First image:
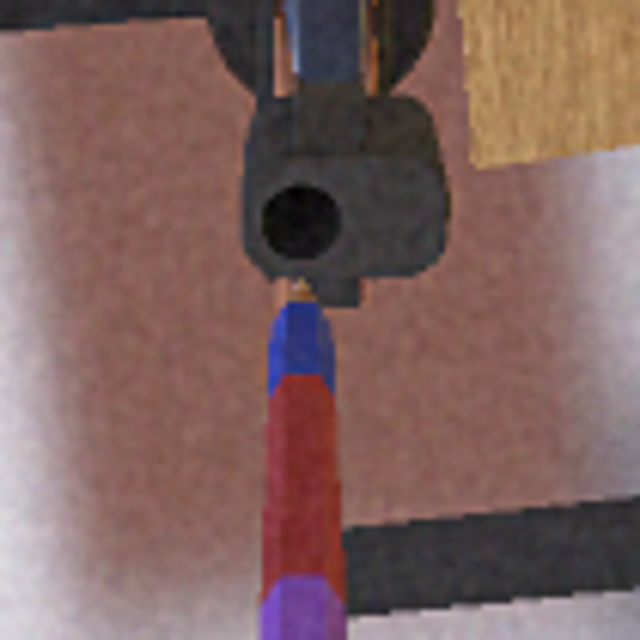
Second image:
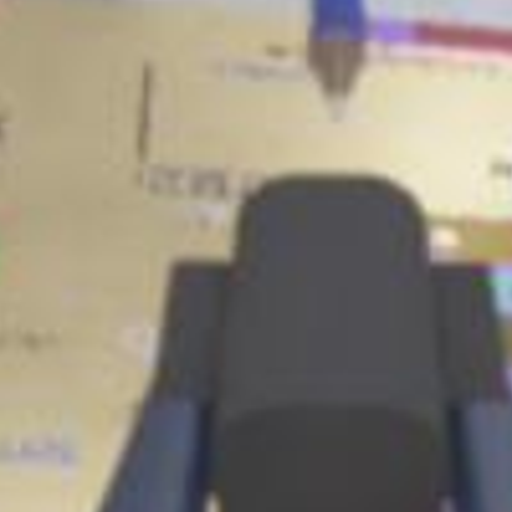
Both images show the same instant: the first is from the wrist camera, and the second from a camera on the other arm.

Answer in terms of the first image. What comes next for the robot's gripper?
It's lined up and straight, so push it straight in.
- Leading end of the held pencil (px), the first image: (301, 283)
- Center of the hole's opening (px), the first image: (301, 223)
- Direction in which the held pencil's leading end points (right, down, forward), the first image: [0.03, -0.58, 0.82]
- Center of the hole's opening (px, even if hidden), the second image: (333, 239)
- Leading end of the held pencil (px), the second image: (337, 119)
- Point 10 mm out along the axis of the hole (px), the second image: (333, 187)
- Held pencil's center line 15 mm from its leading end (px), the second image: (336, 60)
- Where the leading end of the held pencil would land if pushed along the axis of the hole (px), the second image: (337, 239)
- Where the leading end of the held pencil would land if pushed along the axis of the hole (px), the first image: (301, 225)
